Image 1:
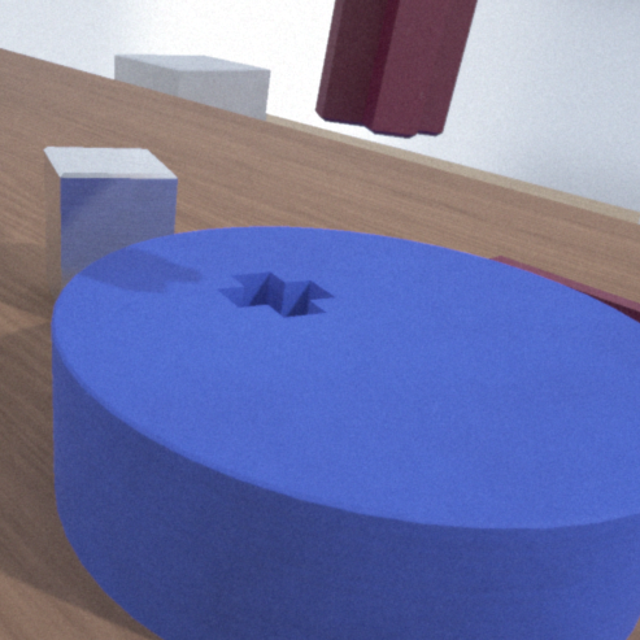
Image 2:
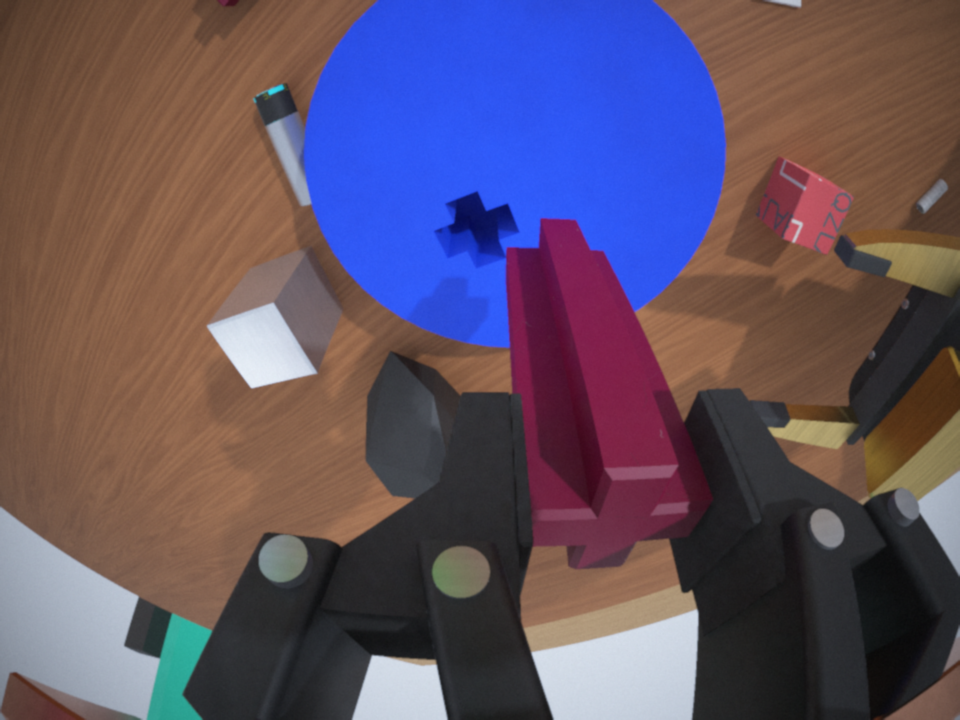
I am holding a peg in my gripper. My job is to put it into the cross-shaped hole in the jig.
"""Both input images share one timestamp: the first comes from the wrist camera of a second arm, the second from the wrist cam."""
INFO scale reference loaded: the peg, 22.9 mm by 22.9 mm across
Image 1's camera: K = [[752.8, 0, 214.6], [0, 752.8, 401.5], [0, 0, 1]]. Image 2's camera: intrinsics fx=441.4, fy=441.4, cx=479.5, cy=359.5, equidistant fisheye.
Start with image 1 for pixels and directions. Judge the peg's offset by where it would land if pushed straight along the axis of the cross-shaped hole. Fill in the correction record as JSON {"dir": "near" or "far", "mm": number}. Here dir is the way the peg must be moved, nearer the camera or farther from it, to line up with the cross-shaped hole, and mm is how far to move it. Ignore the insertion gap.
{"dir": "far", "mm": 15.6}
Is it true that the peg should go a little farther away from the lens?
Yes
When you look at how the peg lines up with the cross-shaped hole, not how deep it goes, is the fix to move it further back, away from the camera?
Yes
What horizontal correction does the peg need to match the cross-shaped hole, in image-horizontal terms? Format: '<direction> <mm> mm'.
left 14.9 mm
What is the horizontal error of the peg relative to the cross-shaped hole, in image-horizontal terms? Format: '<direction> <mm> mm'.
right 14.9 mm
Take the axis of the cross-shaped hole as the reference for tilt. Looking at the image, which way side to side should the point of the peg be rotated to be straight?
Right
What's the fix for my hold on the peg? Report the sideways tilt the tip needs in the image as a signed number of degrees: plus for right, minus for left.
2°
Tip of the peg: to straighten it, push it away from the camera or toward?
Away
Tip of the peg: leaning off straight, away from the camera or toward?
Toward
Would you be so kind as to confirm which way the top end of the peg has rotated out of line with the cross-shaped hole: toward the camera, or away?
Away
